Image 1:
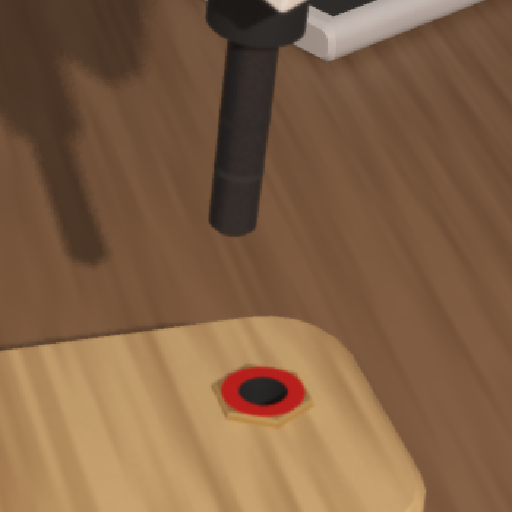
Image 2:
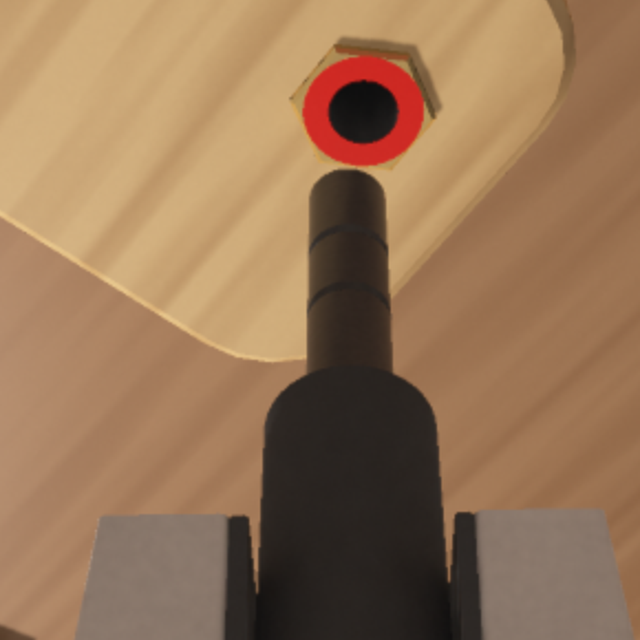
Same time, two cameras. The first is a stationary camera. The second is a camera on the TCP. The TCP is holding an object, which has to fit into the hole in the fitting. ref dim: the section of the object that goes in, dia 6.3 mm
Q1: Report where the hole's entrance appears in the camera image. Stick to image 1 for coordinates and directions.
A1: (263, 391)
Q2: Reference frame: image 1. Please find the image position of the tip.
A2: (231, 227)
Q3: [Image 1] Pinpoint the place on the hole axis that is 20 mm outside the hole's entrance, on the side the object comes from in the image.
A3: (268, 270)
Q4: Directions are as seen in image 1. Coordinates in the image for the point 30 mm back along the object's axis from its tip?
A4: (255, 22)
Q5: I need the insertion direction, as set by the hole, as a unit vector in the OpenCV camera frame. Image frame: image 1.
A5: [-0.10, 0.80, 0.59]
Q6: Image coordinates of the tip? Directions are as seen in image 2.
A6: (347, 194)
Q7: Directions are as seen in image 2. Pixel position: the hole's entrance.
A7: (363, 112)
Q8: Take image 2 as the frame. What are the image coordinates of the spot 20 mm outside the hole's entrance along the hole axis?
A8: (367, 211)
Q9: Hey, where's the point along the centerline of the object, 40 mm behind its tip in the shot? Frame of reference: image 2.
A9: (352, 533)
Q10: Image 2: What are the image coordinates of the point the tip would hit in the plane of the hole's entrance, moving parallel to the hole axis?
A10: (345, 67)
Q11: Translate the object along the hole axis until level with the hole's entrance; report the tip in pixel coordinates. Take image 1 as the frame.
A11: (227, 384)
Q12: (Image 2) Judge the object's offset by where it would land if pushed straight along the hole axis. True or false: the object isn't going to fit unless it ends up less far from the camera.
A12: False
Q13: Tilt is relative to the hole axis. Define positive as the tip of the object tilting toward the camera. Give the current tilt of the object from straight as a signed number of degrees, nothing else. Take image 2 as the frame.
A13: 5
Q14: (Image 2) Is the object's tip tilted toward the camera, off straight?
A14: Yes.
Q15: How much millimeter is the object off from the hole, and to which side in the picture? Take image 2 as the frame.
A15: 1.6 mm to the left
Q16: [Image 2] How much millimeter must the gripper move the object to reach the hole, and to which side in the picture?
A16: 1.6 mm to the right
